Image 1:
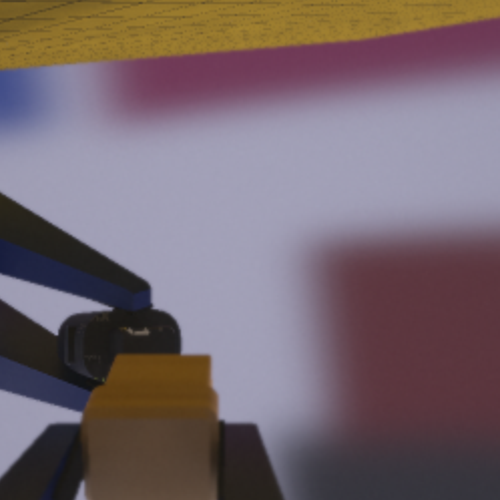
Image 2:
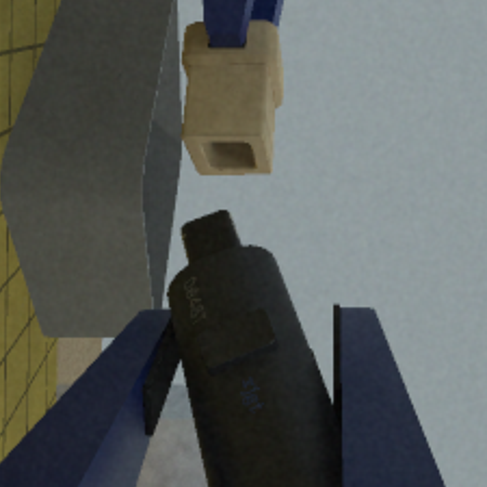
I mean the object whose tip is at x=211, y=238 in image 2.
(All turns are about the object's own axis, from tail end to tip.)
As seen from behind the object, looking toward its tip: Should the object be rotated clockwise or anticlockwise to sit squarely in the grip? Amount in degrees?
clockwise, 8°
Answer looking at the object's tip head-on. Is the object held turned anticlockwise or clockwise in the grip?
clockwise
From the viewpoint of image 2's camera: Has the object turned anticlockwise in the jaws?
yes
